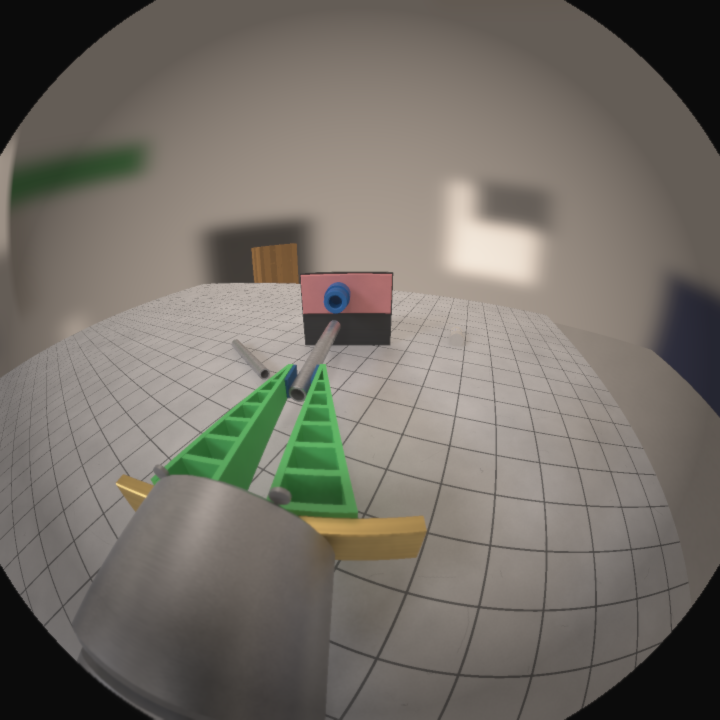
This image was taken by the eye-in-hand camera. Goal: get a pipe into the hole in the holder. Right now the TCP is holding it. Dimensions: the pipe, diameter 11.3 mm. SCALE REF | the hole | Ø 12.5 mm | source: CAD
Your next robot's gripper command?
Swing the pipe's rear end 6° right and 6° towards the camera, pivoting on its tip. Shift the pipe 6 mm left and 17 mm towards the camera. Then slide it straight in.
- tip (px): x=334, y=326
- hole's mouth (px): x=335, y=302
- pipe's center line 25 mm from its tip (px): x=328, y=337
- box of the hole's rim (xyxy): [328, 295, 341, 308]
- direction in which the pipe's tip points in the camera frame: [0.13, -0.50, 0.86]
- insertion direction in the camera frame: [0.00, -0.45, 0.89]
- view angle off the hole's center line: 15°
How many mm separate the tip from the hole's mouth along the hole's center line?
Unclear from nearly end-on: about 9 to 34 mm. A look from the side would settle it.
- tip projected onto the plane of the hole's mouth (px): x=336, y=320
